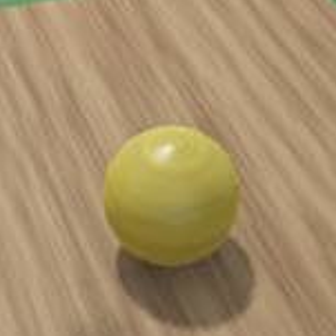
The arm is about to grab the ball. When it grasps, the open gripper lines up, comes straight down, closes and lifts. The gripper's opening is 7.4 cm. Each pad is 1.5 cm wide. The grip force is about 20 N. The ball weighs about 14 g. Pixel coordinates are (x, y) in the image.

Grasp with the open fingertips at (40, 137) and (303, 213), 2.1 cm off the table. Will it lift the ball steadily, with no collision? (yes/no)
yes
